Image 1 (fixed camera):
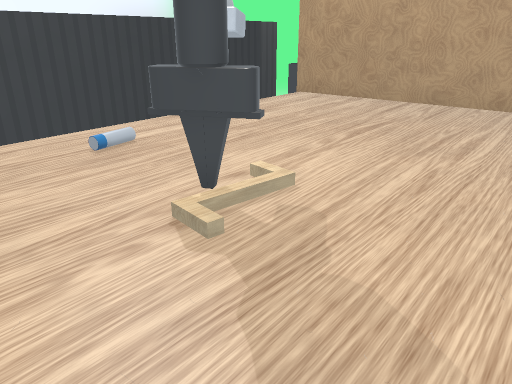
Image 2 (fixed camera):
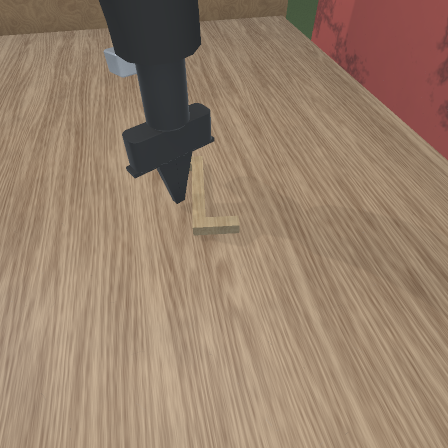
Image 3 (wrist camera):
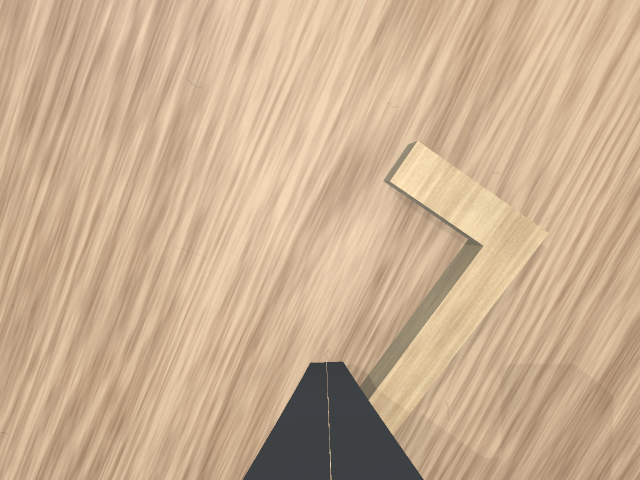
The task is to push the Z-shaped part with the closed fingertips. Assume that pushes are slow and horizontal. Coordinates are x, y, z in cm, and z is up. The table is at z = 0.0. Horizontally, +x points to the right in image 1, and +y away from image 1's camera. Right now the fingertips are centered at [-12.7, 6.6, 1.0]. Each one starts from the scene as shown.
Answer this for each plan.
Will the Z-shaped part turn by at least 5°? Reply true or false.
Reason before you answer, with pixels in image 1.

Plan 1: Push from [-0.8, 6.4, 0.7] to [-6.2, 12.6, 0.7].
Center of mass: [239, 192]
Path: [327, 190] to [272, 170]
Looking along the push, its line passes 7.0 cm right of the center of mass.
Pushing on the right turns it counterclockwise.
Answer: true

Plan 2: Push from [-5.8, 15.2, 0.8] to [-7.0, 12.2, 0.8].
Center of mass: [239, 192]
Path: [274, 163] to [264, 171]
The line of the push goes through the center of mass.
That leaves almost no lever to turn it.
Answer: false

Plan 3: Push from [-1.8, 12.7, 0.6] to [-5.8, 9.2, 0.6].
Center of mass: [239, 192]
Path: [310, 171] to [277, 181]
The line of the push goes through the center of mass.
That leaves almost no lever to turn it.
Answer: false
